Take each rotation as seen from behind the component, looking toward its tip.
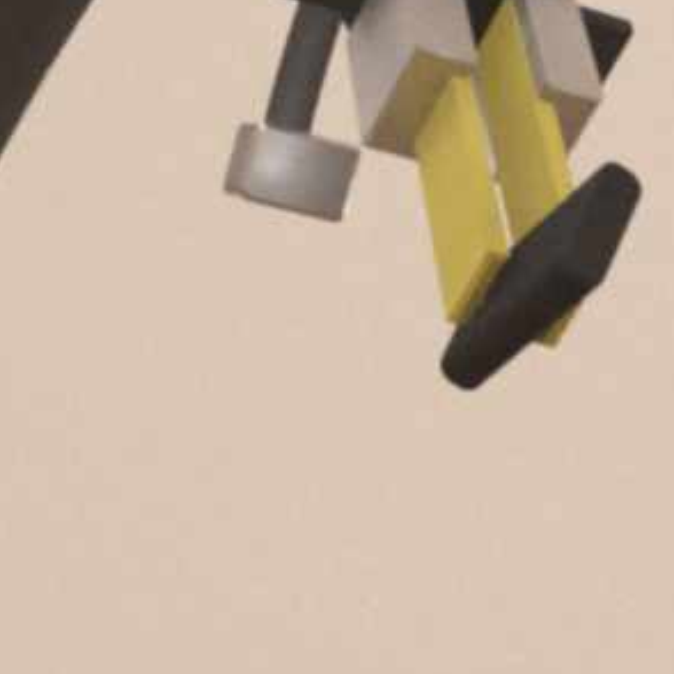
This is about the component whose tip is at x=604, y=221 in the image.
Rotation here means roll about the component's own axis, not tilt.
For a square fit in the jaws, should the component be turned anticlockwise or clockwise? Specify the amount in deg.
clockwise, 22 deg
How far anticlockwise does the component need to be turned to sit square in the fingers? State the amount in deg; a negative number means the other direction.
-22
